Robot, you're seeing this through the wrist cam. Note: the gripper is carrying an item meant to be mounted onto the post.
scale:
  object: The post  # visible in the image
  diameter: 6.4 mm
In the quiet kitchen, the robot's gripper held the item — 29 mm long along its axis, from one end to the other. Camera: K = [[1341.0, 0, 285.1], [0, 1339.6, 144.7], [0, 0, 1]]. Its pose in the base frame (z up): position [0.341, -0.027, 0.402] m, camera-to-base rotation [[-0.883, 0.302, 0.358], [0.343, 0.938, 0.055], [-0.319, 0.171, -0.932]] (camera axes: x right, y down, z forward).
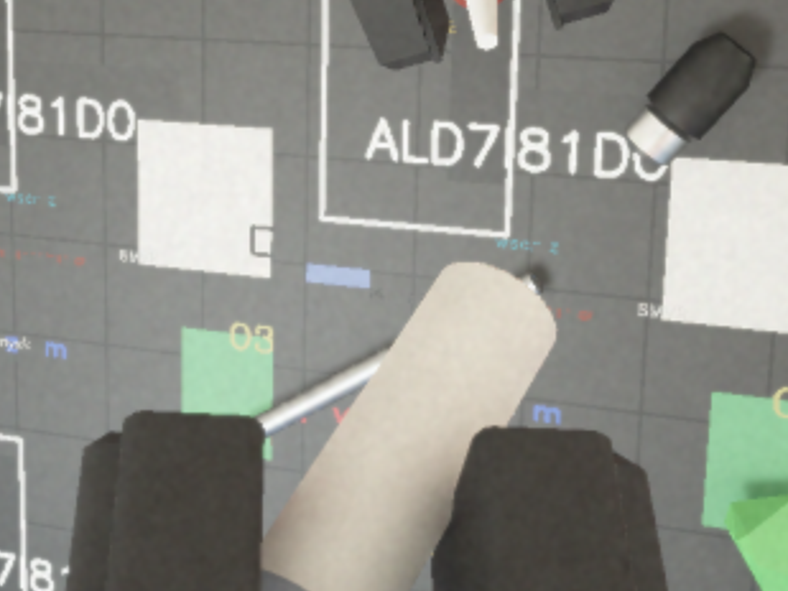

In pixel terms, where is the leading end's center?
(497, 306)
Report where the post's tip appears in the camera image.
(487, 41)
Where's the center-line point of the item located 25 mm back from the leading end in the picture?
(333, 569)
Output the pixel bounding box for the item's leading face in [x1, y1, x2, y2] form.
[440, 259, 557, 350]
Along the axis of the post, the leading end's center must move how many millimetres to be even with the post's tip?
27.5 mm
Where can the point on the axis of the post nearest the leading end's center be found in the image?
(518, 290)
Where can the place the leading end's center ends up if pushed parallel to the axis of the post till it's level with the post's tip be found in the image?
(470, 57)
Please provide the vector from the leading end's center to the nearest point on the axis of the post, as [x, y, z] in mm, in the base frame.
[-2.2, -0.9, 0.8]
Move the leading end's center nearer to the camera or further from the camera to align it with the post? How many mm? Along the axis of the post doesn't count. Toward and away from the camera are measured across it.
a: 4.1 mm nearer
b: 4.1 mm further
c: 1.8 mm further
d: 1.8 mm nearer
d
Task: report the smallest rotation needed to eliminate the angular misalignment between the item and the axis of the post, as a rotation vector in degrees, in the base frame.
[-13, -22, 19]
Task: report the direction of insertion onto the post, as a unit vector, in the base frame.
[0.00, -0.66, -0.75]
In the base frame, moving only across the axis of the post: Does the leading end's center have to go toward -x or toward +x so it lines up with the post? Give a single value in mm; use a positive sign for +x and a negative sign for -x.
-2.2
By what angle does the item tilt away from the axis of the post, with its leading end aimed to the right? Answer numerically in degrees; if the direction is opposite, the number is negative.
31
